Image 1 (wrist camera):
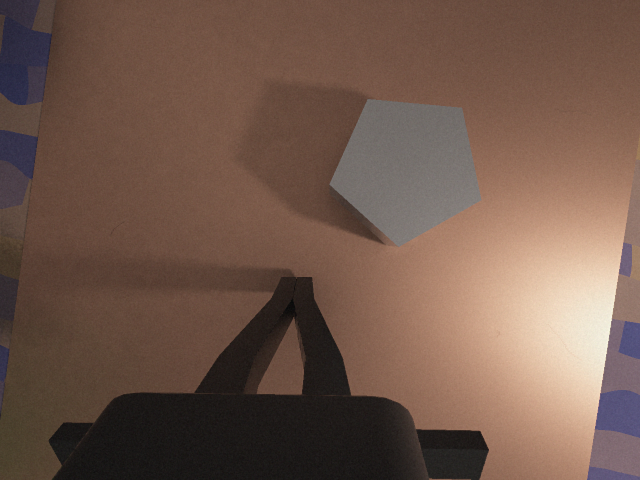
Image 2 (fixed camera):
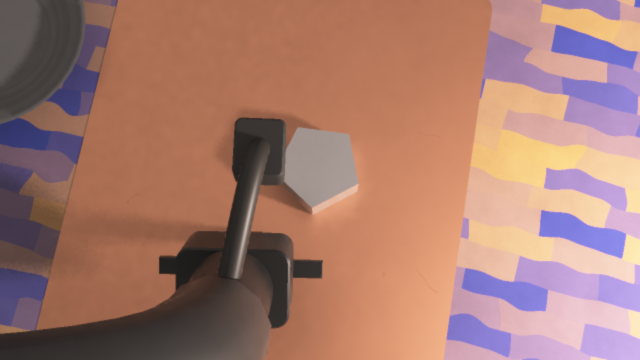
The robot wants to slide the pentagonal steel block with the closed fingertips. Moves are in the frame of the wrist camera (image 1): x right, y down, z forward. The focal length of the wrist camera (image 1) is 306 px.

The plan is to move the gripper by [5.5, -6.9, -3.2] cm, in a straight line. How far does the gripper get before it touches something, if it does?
About 4.2 cm

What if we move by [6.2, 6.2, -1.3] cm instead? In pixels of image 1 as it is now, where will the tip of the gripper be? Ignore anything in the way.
[421, 418]
